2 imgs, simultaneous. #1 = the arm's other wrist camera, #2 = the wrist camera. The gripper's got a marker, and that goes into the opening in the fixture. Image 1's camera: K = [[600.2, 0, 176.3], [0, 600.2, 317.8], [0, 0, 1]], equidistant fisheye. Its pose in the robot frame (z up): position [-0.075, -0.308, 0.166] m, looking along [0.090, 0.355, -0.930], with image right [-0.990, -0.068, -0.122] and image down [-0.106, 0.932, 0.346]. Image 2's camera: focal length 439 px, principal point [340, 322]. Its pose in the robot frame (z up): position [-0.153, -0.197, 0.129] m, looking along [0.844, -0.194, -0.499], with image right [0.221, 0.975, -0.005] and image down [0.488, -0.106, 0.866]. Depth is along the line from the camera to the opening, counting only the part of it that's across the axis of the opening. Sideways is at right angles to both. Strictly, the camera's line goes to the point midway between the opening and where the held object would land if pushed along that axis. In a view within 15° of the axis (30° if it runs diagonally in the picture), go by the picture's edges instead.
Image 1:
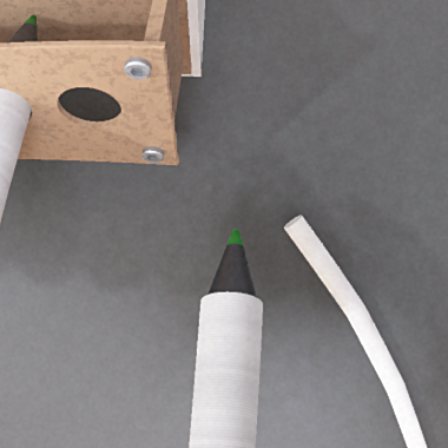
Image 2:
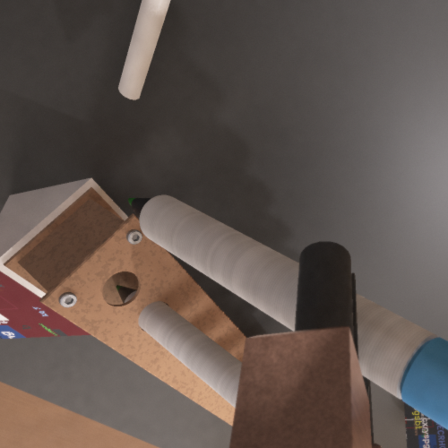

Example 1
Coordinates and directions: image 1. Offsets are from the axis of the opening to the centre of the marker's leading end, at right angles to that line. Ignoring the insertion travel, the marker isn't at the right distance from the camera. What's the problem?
It's too far from the camera.
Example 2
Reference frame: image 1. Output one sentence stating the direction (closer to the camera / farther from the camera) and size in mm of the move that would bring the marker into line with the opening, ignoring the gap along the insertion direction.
Move it 15.5 mm closer to the camera.
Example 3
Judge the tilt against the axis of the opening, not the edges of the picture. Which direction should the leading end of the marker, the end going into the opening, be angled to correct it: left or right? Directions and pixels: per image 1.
right
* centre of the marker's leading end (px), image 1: [236, 229]
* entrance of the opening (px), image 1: [89, 107]
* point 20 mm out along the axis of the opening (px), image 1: [70, 186]
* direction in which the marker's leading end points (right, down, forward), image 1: [0.09, -0.95, 0.30]
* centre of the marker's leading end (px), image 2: [130, 200]
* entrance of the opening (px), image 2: [122, 289]
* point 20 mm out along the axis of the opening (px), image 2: [152, 313]
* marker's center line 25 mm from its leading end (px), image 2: [177, 227]
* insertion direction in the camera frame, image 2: [-0.75, -0.45, 0.48]
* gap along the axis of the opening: 16.4 mm
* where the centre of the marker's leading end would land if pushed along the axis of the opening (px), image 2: [103, 183]
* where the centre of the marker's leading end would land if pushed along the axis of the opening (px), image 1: [241, 169]
